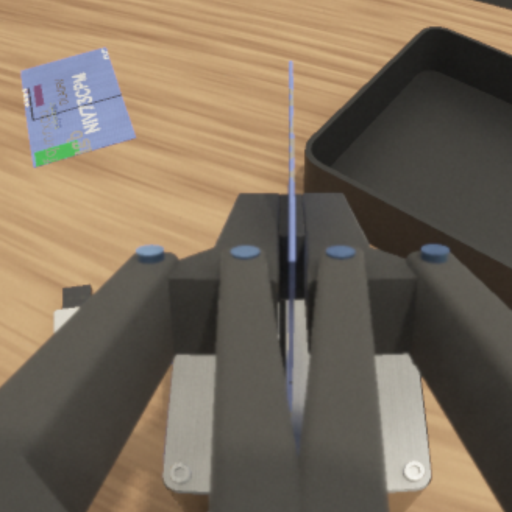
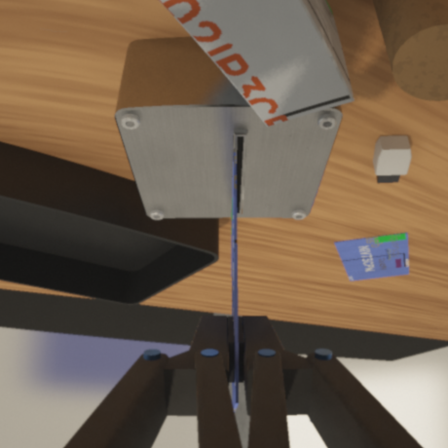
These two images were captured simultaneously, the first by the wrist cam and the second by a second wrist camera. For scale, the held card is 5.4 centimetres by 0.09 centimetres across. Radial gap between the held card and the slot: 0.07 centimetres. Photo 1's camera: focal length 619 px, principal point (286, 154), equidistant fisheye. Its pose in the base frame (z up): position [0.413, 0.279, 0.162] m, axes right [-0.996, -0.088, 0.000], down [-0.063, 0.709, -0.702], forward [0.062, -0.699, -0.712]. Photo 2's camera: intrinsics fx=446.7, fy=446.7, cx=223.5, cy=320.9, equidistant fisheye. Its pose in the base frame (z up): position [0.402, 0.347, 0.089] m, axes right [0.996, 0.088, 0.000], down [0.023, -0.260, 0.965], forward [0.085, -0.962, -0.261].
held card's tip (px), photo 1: (289, 348)
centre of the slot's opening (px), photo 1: (282, 362)
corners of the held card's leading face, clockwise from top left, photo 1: (288, 278), (290, 278), (291, 427), (288, 427)
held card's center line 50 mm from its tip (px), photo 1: (290, 253)
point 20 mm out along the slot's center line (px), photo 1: (282, 332)
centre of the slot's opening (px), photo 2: (238, 179)
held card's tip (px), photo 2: (233, 188)
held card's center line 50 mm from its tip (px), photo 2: (234, 308)
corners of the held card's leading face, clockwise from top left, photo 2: (233, 150), (235, 150), (233, 218), (231, 218)
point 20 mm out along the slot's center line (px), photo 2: (239, 224)
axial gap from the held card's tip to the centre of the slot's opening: 0.2 cm
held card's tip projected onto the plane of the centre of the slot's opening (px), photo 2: (233, 185)
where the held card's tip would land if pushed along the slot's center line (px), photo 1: (289, 351)
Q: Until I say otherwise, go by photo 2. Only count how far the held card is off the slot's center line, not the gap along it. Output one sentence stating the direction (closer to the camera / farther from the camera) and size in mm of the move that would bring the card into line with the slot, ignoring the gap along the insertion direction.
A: Move it 4 mm closer to the camera.
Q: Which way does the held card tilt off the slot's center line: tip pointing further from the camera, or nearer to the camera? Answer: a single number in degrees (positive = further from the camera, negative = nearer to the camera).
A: 0
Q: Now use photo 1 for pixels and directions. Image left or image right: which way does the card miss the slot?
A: Image right
